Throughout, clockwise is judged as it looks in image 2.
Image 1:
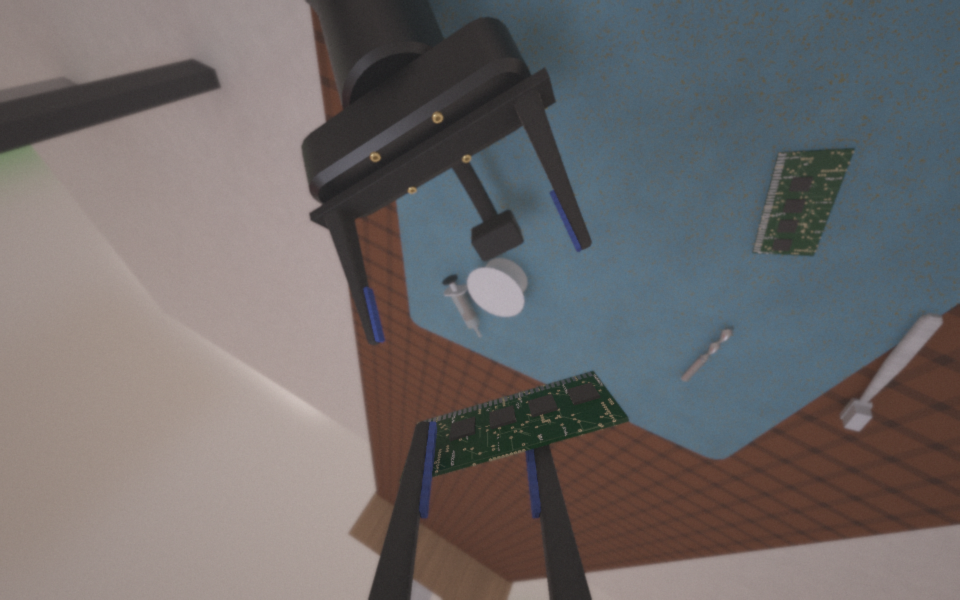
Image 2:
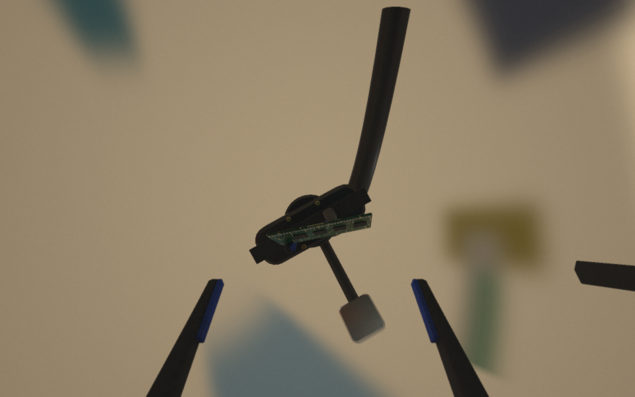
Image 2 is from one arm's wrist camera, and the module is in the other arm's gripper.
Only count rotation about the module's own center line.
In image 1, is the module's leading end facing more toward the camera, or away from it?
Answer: away

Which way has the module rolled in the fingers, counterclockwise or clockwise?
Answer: clockwise

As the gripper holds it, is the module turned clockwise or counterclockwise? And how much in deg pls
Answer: clockwise, 17.9 degrees
